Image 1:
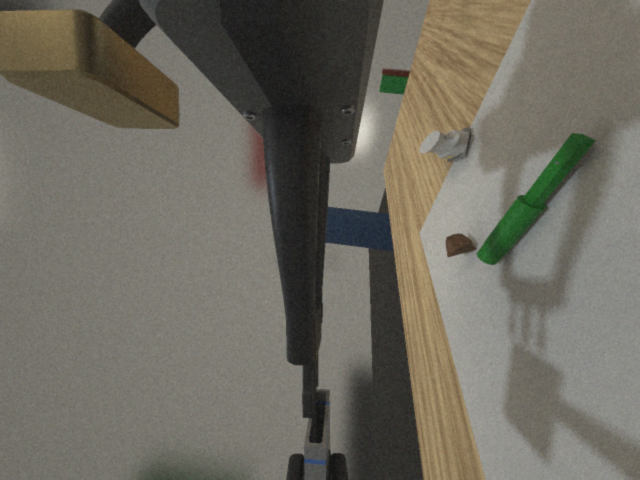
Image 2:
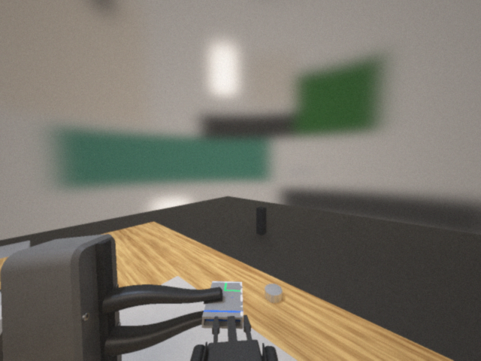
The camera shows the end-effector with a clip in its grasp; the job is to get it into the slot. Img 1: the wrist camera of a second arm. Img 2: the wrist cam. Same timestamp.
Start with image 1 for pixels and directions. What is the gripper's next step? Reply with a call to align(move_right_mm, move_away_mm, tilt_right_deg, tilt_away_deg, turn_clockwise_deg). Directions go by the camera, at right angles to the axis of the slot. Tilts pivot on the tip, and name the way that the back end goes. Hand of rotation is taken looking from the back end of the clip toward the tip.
align(3.3, -6.6, -1, -6, 0)
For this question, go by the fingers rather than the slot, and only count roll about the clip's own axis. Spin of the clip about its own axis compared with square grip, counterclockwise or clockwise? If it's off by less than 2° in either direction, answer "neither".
neither
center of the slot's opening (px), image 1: (318, 413)
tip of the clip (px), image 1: (311, 399)
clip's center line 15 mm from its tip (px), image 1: (311, 366)
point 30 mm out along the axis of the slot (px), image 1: (317, 347)
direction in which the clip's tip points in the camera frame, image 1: [0.00, 1.00, -0.03]
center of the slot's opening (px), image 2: (222, 322)
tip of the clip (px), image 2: (230, 318)
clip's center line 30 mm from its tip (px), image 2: (234, 357)
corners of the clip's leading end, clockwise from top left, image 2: (214, 316), (247, 314), (246, 320), (214, 322)
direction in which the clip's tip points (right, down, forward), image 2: [-0.11, 0.04, 0.99]
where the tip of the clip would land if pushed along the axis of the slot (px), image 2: (230, 317)
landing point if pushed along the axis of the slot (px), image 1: (311, 402)
